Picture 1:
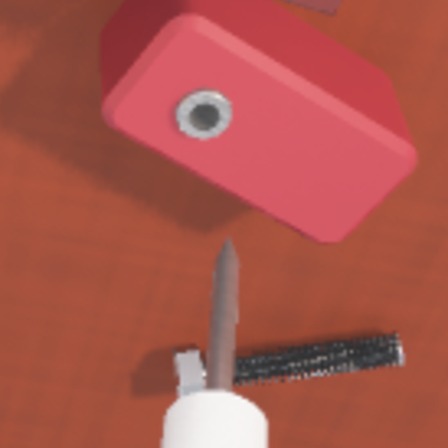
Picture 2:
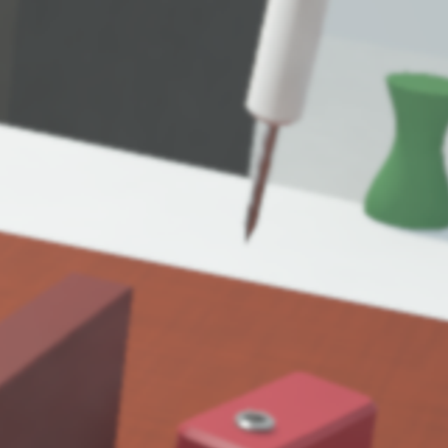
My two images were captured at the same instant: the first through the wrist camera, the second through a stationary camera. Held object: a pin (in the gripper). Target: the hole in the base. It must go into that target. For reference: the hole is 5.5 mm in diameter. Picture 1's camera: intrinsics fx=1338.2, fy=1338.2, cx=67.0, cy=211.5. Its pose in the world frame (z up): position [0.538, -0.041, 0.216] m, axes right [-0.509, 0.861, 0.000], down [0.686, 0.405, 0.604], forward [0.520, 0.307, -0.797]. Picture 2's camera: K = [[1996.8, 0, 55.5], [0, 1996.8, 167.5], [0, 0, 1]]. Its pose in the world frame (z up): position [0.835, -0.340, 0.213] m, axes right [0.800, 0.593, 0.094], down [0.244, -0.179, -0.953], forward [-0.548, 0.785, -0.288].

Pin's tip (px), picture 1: (228, 238)
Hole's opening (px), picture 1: (204, 117)
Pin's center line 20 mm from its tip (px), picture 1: (221, 343)
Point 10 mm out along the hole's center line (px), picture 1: (209, 151)
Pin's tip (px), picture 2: (245, 244)
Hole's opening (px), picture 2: (255, 418)
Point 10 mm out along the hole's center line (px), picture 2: (260, 378)
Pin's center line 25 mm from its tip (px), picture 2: (267, 145)
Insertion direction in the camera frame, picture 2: [-0.09, 0.95, 0.29]
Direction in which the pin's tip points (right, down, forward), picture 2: [-0.16, 0.89, 0.42]
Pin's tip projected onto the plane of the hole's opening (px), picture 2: (223, 415)
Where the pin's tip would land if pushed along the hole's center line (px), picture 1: (204, 79)

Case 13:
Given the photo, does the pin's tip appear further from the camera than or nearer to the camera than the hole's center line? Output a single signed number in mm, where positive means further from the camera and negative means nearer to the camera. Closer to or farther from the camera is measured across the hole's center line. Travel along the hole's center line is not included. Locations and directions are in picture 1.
-7.3

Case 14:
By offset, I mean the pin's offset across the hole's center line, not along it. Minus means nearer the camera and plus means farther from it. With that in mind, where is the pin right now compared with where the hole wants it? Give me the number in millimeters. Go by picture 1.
-7.3 mm

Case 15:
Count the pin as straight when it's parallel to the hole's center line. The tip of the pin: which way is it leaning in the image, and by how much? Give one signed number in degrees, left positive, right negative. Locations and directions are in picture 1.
-9°

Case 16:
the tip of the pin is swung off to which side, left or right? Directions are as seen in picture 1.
right

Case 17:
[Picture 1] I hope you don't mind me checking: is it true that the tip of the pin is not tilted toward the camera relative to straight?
No

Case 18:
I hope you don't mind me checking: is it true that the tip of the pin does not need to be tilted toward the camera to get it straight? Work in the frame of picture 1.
Yes
